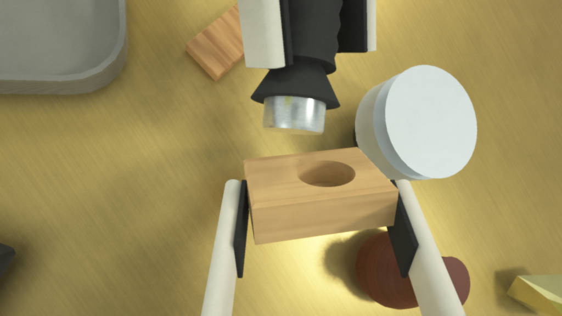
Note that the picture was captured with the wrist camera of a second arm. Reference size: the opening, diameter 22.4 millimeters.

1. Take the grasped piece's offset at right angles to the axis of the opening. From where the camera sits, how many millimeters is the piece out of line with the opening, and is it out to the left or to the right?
12.2 mm, to the left
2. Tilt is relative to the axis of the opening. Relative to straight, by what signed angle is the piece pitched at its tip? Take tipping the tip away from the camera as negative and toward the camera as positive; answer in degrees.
+26°
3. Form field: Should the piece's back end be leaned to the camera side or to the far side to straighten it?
The back end should be leaned 26° to the camera side.
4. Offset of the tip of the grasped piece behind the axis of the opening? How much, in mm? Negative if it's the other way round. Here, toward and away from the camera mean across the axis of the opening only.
-3.4
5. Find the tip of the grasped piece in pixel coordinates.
(292, 131)
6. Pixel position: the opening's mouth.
(325, 172)
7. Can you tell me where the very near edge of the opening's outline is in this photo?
(327, 187)
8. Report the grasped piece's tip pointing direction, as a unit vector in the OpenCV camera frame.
[-0.10, 1.00, -0.01]
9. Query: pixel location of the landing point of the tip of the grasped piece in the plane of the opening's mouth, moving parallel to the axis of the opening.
(293, 177)
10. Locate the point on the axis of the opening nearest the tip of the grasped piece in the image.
(326, 127)
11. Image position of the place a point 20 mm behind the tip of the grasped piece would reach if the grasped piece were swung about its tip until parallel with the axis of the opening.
(290, 74)
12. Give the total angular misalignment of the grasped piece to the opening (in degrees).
27
